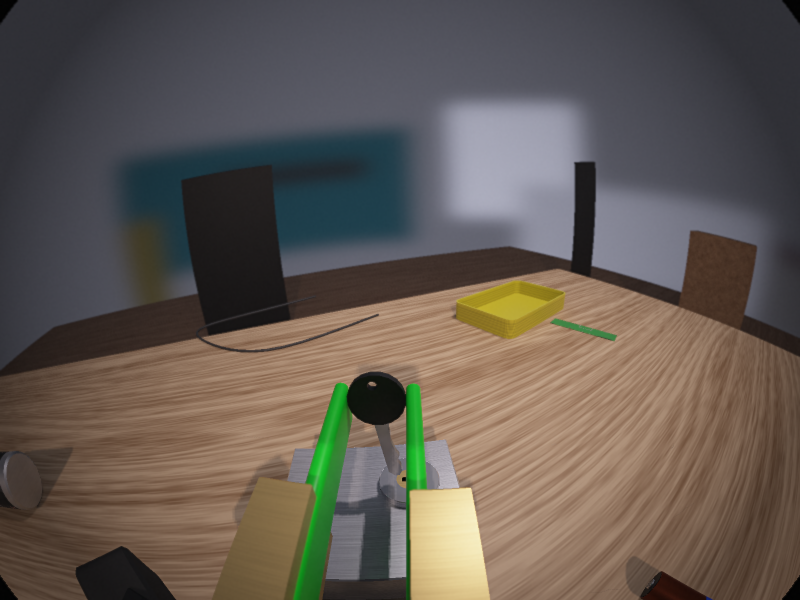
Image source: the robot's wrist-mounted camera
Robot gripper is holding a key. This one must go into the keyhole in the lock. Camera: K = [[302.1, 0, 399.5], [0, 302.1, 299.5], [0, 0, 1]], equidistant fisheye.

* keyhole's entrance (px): (409, 478)
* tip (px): (397, 473)
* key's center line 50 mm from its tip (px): (373, 389)
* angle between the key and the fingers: 98.2°
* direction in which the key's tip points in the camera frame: [0.19, 0.96, 0.21]
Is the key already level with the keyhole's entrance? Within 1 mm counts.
no
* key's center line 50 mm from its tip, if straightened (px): (390, 395)
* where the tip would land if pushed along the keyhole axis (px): (398, 485)
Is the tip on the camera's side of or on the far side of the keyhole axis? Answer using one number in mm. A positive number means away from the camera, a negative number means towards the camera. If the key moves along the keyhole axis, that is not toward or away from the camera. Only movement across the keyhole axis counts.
-4.2
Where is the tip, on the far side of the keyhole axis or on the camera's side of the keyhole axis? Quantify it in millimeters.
camera's side, 4.2 mm
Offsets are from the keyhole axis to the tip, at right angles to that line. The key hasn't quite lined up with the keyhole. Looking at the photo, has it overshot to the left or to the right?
It has overshot to the left.
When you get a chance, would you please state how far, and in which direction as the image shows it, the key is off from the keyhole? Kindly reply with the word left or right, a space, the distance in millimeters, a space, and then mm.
left 5.6 mm
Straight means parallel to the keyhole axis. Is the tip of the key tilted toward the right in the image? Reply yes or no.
yes
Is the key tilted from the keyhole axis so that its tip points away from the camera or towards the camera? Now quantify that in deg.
towards, 7.1°
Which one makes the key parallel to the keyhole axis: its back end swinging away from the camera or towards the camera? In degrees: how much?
towards, 7.1°
